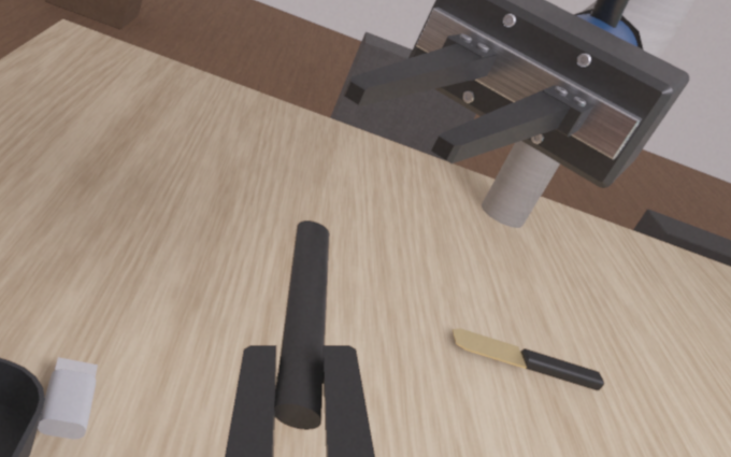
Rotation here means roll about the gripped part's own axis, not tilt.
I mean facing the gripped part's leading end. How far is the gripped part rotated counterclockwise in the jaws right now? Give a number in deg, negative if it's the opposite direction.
20.1
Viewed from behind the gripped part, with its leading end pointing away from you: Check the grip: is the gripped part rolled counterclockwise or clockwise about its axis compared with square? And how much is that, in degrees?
20.1 deg clockwise
